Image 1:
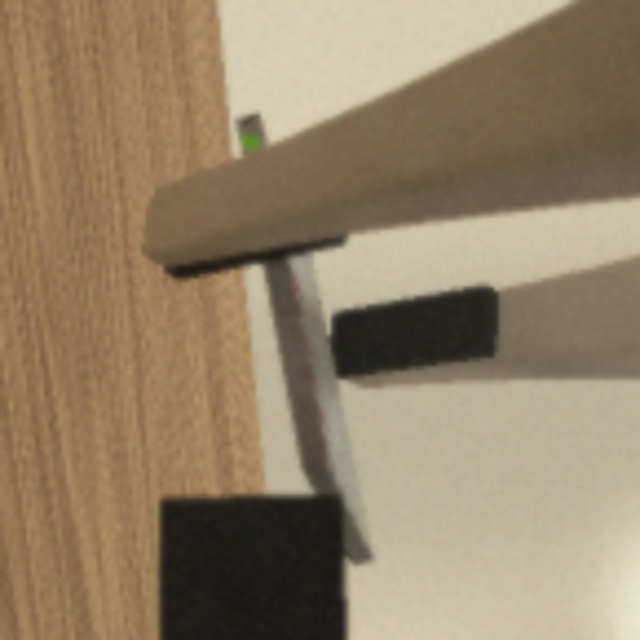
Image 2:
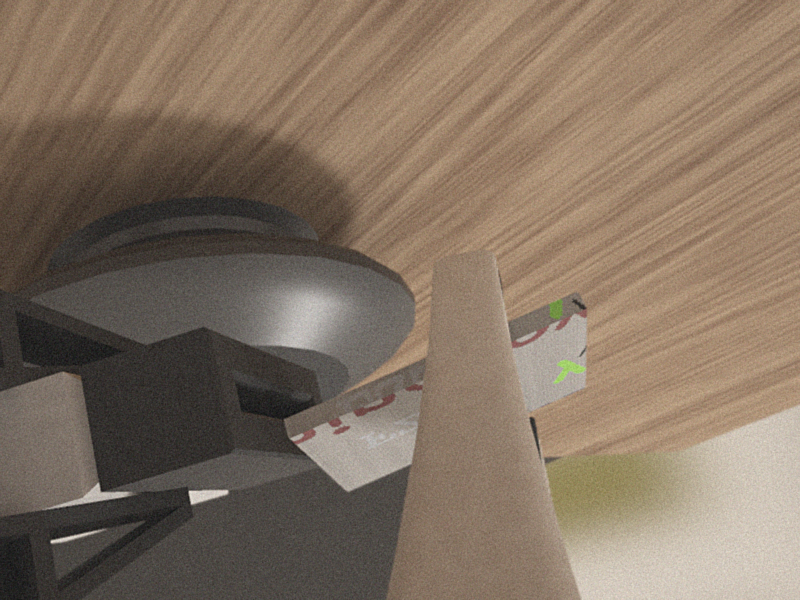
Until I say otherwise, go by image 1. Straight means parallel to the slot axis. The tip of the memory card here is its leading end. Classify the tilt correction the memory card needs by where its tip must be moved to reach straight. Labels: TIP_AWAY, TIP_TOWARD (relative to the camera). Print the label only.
TIP_AWAY

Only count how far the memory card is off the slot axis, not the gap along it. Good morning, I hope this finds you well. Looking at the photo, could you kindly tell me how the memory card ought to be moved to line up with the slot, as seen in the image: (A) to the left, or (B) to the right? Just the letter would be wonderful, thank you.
A

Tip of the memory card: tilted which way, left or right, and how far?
8.1° to the right
